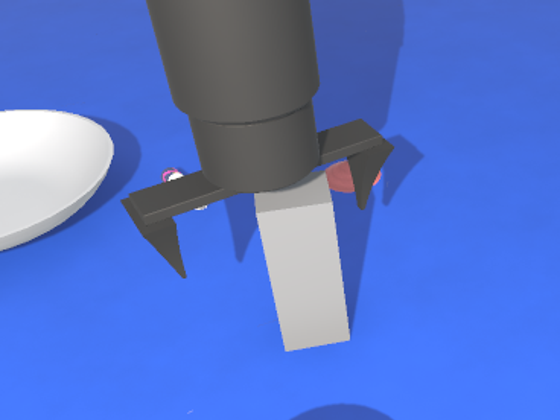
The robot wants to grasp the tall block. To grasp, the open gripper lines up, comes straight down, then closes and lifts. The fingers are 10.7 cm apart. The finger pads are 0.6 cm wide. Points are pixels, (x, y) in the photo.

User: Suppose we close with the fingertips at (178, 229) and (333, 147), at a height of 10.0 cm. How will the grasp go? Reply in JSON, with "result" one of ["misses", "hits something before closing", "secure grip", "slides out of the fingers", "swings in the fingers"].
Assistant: {"result": "slides out of the fingers"}
